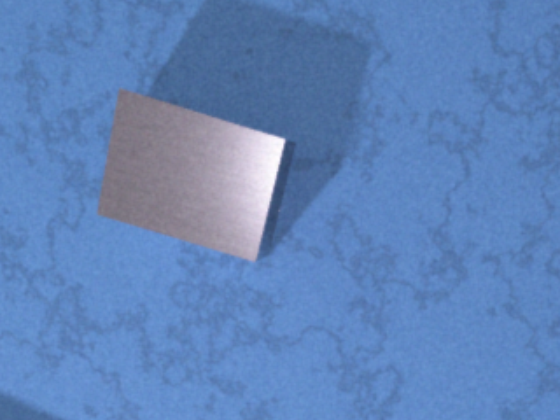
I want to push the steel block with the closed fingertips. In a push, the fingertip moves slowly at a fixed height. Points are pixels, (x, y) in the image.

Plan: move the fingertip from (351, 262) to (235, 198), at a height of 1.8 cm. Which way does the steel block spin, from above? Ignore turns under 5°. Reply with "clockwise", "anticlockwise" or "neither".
neither
